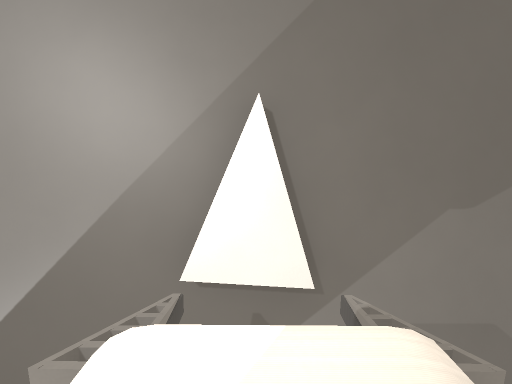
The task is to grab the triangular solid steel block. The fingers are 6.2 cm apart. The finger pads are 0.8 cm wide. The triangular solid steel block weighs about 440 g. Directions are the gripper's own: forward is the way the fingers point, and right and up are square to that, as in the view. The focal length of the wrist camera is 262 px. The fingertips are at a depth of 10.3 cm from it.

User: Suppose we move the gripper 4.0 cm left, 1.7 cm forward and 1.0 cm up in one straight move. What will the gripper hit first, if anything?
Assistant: Nothing

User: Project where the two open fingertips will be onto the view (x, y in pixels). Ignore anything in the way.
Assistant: [104, 259] and [241, 260]

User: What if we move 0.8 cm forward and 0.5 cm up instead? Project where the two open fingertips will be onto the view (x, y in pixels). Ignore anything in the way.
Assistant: [188, 281] and [335, 282]
